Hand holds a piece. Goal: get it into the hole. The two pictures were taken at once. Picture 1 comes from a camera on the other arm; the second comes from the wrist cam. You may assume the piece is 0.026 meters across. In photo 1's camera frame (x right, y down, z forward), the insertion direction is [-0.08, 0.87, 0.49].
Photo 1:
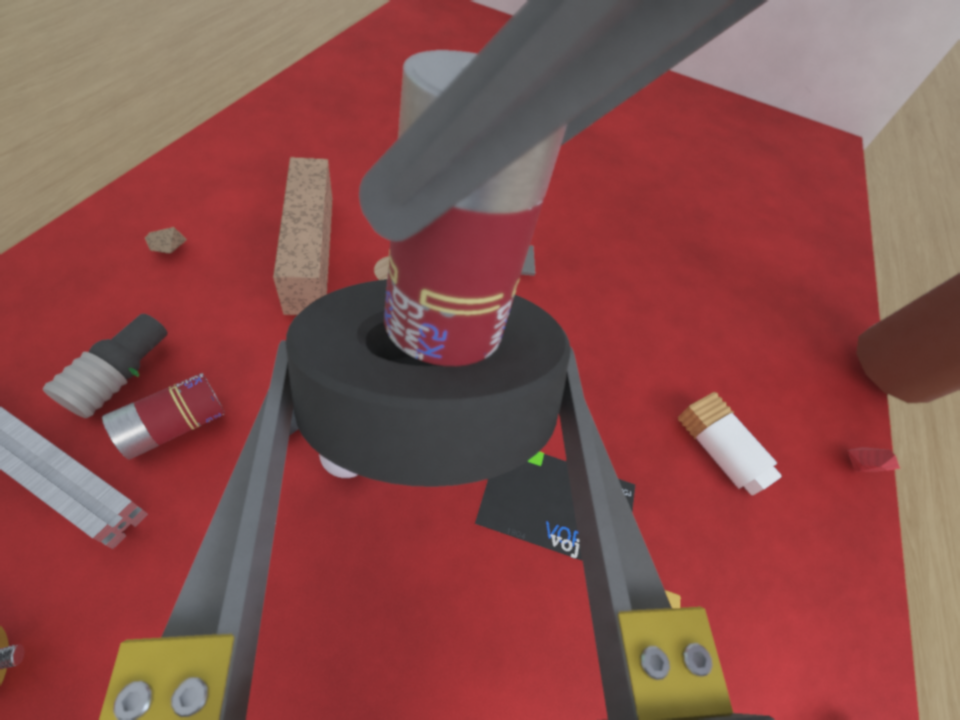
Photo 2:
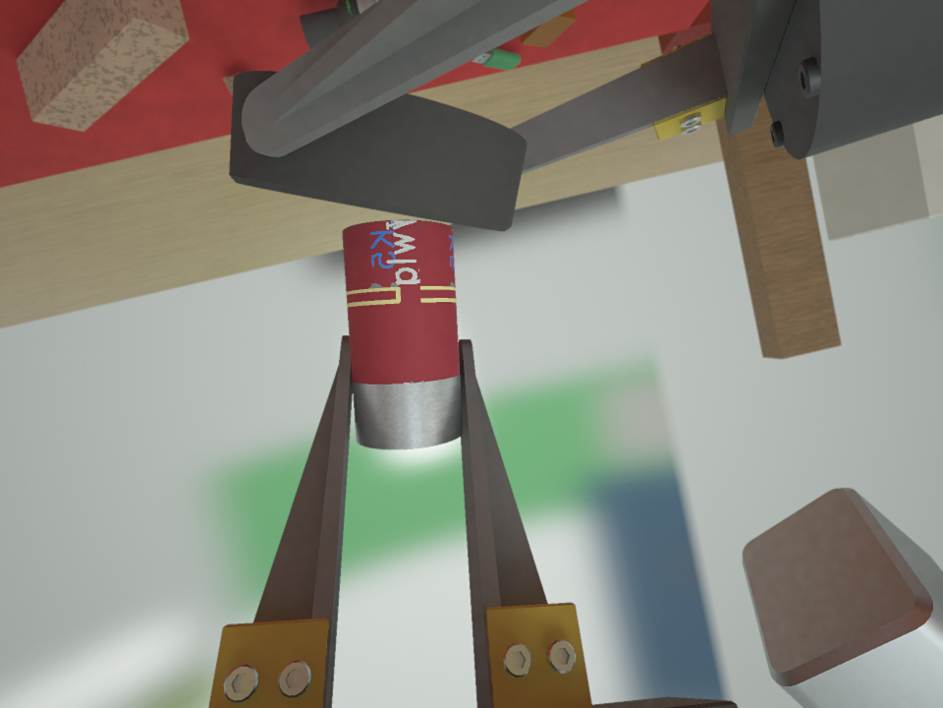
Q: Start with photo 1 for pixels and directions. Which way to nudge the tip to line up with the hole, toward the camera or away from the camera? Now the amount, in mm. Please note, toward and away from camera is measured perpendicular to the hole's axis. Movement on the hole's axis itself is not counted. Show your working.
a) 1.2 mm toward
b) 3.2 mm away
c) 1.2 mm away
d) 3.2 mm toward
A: Photo 1: tip at (444, 323), hole at (424, 332)
Photo 2: tip at (398, 230), hole at (397, 211)
Let g be the gap along the axis, d the offset away from photo 1's camera, and s the offset to the right in photo 1
s ≈ 4.3 mm
In photo 1 it looks 2.1 mm out along the axis: 0.89 g + 0.45 d - 0.01 s = 2.1
In photo 2 it looks 0.6 mm across the axis (right is positive): -0.86 d - 0.51 s = 0.6
Solving: g = 4.0 mm, d = -3.2 mm
Answer: b
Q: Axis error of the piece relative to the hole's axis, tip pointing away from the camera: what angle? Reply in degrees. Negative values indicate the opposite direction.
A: 16
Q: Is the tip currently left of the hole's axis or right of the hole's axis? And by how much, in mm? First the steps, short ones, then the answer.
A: Tip at (444, 323), hole at (424, 332)
Gap along the axis ≈ 4.1 mm
Pushed straight in, it lands at (443, 340)
Its miss has a component of 18.9 px right
Scale that way ≈ 4.42 px/mm
Offset = 18.9 / 4.42 = 4.3 mm
Answer: Right, 4.3 mm
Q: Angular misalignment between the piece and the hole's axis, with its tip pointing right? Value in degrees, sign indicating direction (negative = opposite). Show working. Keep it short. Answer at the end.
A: Tip at (444, 323)
20 mm back along its center line: (458, 247)
If it were straight, that would be at (448, 234)
The difference has a component of 9.8 px right
At about 5.08 px/mm, that's 9.8 / 5.08 = 1.9 mm
Its back end leans asin(1.9 / 20) = 5° that way, so its tip points left
Answer: -5
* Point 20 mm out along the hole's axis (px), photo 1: (427, 247)
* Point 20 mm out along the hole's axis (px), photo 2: (387, 291)
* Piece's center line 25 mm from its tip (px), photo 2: (404, 335)
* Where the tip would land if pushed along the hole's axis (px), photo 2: (400, 212)
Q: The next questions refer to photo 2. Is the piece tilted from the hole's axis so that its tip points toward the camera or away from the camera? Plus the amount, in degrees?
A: Away, 13°
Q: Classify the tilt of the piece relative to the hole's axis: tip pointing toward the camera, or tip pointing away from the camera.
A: Away
